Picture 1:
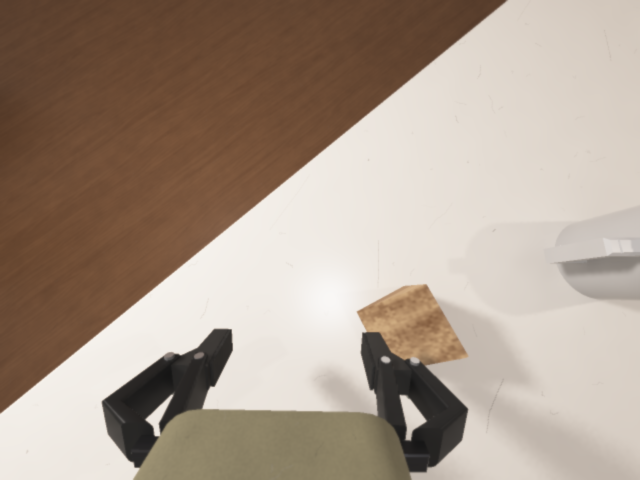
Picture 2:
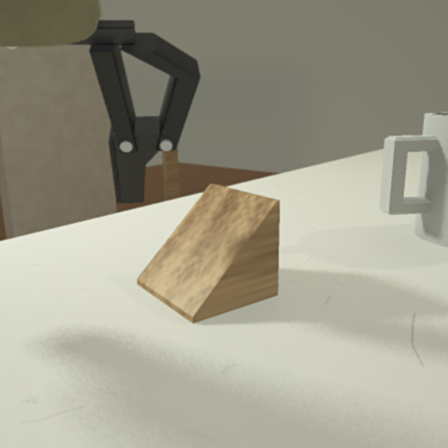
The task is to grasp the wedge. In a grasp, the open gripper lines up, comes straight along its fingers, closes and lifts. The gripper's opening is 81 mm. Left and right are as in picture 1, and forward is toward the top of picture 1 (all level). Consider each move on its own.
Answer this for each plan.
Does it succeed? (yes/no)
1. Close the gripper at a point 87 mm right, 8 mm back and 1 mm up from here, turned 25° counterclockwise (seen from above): no
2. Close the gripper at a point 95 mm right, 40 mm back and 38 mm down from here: no
